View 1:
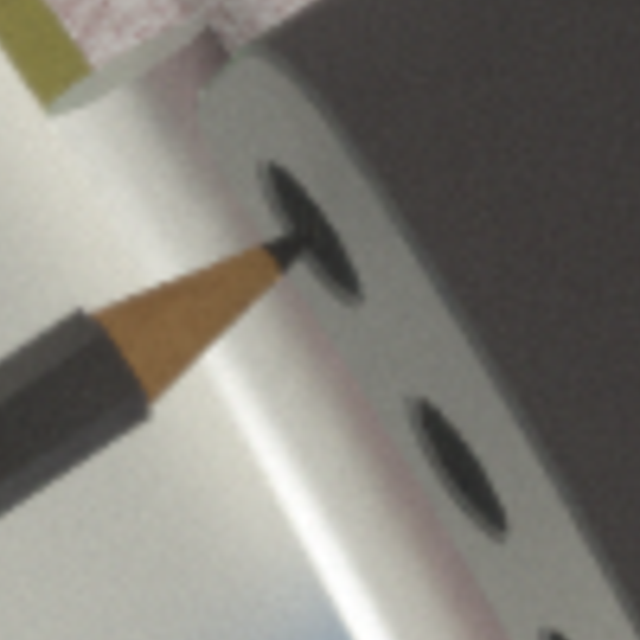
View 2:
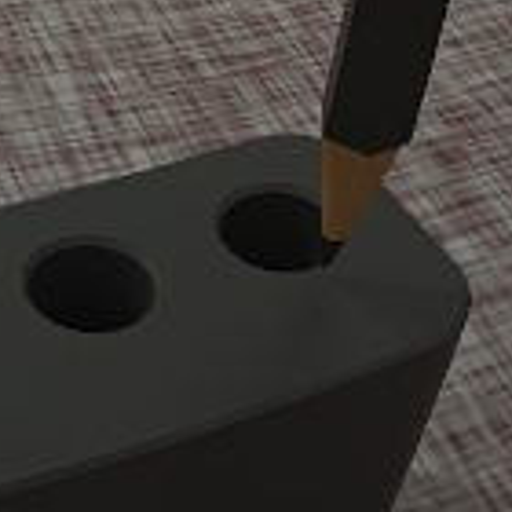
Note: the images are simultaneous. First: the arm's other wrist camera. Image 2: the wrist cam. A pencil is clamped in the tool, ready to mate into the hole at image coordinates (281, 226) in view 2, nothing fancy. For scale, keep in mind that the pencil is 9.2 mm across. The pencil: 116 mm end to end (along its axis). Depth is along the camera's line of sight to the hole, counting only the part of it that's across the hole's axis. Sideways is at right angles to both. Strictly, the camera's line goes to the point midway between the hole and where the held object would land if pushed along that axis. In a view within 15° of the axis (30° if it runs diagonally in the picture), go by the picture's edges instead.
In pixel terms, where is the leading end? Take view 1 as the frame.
(317, 229)

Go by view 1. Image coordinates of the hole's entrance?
(309, 233)

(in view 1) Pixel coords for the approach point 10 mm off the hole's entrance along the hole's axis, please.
(202, 303)

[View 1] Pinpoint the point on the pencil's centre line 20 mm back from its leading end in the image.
(90, 378)

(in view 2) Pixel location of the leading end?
(325, 264)

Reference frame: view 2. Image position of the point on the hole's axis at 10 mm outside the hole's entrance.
(300, 150)

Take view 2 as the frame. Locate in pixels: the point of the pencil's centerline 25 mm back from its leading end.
(382, 59)

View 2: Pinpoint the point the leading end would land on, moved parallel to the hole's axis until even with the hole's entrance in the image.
(322, 274)

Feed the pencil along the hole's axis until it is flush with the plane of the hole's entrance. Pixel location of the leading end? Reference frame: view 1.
(332, 219)

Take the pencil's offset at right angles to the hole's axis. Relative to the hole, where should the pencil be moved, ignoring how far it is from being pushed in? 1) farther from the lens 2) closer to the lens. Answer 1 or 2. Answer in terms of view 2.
1

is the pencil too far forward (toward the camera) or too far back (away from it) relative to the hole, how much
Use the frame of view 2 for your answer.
too far forward, 6 mm

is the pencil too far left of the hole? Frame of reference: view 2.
no
